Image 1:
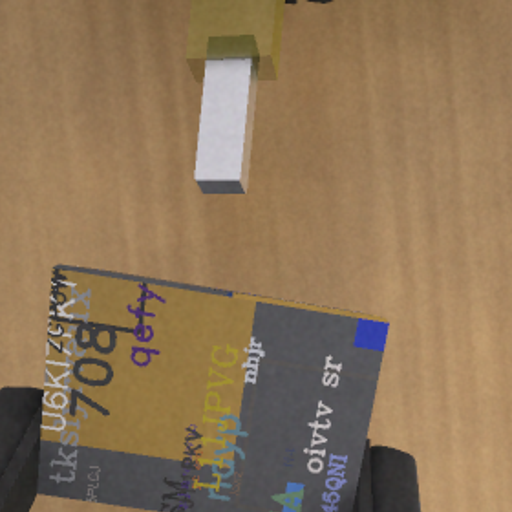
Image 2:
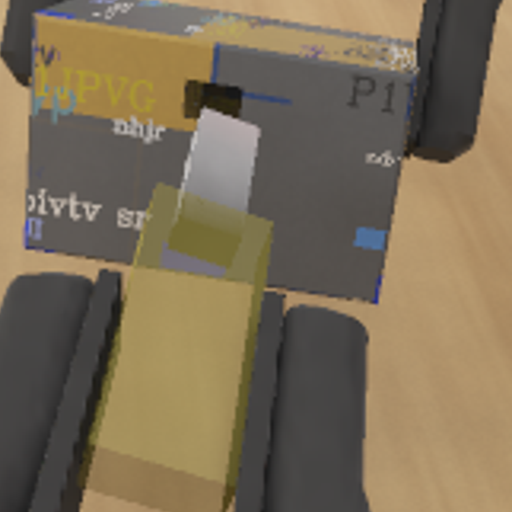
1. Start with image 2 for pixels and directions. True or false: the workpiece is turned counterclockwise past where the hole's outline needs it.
False
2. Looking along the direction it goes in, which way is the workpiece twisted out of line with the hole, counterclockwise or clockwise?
It's twisted 14° clockwise out of line.
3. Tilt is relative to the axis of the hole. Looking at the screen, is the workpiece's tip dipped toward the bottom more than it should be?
No
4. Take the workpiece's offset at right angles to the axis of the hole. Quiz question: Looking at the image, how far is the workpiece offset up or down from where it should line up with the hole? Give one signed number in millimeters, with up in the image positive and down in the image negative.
-1 mm
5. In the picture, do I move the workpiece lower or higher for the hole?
Move it higher in the picture.
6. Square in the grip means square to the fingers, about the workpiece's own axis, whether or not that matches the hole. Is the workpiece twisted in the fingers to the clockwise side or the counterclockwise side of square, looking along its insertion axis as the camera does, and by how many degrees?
the clockwise side, 14 degrees
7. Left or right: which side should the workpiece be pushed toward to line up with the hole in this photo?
left
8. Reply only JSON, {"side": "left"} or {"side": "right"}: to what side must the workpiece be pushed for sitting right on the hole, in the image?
{"side": "left"}
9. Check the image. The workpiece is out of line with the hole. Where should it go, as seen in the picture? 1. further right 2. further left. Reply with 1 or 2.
2
